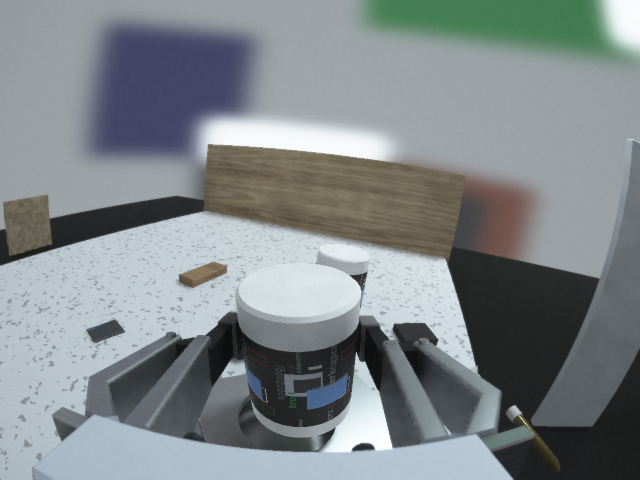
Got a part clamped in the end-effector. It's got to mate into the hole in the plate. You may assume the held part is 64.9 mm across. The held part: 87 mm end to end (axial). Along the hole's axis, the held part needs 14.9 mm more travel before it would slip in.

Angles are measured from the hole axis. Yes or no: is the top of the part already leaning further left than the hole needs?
yes
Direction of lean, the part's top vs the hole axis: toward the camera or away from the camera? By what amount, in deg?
Toward, 2°
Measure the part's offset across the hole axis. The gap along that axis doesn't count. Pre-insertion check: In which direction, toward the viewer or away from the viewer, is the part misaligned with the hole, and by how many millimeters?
Away from the viewer, 3 mm
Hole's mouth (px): x=287, y=416
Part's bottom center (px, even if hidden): x=301, y=400
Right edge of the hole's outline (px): x=336, y=421
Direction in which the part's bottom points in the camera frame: [-0.01, 0.96, 0.30]
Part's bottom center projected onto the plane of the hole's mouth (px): x=299, y=414
